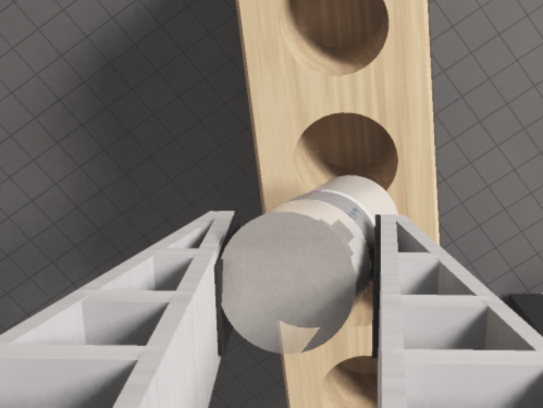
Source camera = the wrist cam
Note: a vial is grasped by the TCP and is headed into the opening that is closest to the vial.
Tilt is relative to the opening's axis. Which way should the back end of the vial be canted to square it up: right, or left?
It should be canted right.
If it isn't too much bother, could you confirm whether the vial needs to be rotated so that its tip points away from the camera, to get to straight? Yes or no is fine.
No
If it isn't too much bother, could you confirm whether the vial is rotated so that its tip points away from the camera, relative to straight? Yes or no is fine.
Yes
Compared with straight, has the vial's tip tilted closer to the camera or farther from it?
Farther from the camera.
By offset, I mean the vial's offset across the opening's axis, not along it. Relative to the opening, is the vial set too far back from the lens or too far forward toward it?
Too far back from the lens, 6.9 mm.
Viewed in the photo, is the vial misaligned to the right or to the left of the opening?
Right
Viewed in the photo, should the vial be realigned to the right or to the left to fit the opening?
Left
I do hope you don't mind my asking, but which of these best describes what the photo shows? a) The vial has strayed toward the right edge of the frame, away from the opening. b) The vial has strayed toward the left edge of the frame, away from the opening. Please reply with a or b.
a
